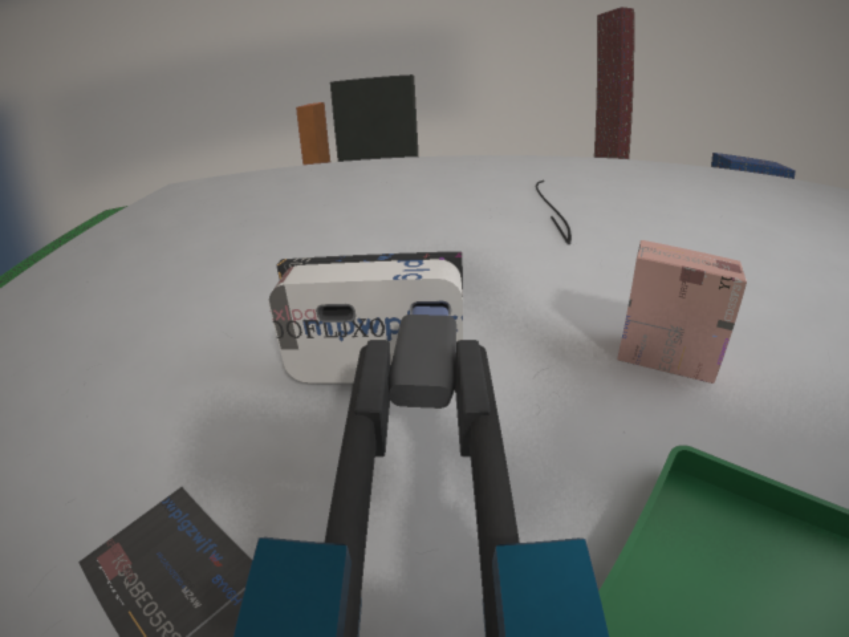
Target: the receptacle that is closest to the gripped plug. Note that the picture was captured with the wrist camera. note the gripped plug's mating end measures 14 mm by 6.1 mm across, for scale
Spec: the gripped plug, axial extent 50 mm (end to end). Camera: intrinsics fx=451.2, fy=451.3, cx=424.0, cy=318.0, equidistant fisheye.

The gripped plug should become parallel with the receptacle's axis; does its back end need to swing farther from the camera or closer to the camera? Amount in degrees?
farther, 1°
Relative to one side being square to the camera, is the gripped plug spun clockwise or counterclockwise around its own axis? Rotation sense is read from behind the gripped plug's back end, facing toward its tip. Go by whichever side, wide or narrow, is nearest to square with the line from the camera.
counterclockwise
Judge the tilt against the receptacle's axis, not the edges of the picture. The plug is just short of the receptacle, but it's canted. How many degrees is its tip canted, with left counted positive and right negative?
-2°
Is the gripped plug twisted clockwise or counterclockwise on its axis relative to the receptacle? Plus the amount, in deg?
clockwise, 3°
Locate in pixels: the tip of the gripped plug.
[430, 313]
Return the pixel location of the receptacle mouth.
[430, 310]
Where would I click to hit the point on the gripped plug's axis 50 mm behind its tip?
[420, 396]
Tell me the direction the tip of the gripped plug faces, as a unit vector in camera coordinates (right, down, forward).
[0.07, -0.50, 0.86]
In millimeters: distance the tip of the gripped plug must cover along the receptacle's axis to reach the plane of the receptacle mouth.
1.9 mm
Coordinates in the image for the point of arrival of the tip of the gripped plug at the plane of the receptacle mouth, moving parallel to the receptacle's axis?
[430, 310]
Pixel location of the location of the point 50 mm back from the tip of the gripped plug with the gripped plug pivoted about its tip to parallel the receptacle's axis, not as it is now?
[426, 398]
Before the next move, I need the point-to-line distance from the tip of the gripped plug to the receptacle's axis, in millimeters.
0.2 mm
